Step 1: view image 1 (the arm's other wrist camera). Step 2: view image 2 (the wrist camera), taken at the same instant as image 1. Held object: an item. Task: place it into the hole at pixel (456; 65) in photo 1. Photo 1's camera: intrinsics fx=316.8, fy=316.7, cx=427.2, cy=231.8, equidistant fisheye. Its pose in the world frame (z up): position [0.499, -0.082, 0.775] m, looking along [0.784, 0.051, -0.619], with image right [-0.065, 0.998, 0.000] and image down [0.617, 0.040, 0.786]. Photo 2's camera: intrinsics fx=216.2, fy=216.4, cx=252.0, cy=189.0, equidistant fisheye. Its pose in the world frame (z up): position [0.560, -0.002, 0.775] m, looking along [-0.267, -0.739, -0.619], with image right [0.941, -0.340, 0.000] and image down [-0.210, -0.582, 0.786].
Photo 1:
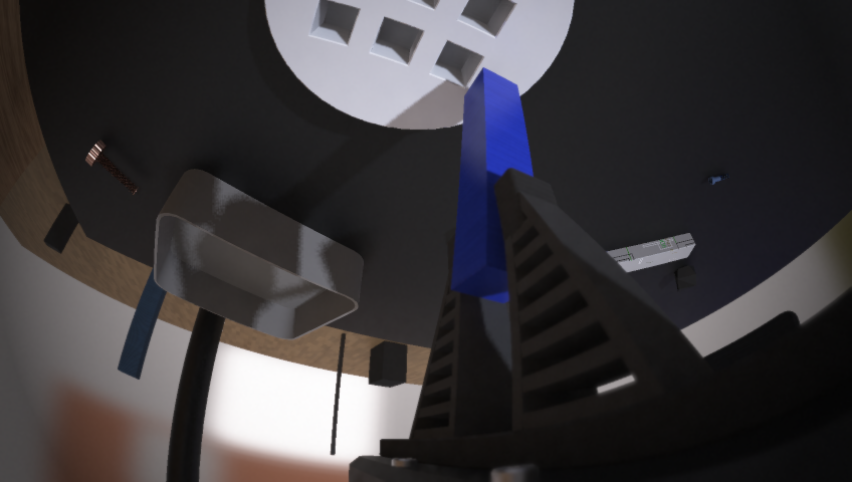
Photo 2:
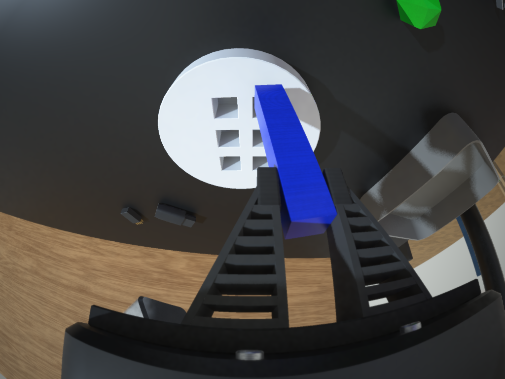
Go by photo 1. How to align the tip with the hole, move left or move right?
left
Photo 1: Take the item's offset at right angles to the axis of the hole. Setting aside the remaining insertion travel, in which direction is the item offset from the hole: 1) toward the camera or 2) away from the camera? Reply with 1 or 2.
2
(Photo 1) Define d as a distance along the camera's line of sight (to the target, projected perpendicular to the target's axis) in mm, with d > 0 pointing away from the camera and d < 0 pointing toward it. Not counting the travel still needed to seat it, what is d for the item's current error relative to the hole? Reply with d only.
9.3
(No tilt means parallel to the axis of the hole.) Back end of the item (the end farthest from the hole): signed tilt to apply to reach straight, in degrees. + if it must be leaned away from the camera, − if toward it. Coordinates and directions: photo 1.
-3°
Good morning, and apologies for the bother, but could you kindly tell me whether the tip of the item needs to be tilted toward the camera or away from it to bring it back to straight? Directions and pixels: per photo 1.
Away
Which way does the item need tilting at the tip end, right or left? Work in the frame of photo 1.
Left
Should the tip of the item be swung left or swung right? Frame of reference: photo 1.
It should be swung left.
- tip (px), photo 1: (490, 90)
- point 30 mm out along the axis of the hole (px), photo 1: (464, 101)
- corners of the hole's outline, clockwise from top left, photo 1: (447, 41), (483, 57), (465, 88), (430, 73)
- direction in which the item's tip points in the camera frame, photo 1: [0.11, -0.83, 0.54]
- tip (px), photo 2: (267, 96)
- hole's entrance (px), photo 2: (265, 108)
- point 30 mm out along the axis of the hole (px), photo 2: (268, 138)
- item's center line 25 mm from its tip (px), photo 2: (277, 124)
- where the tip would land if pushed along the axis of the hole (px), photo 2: (266, 88)
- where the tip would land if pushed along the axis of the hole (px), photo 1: (486, 79)
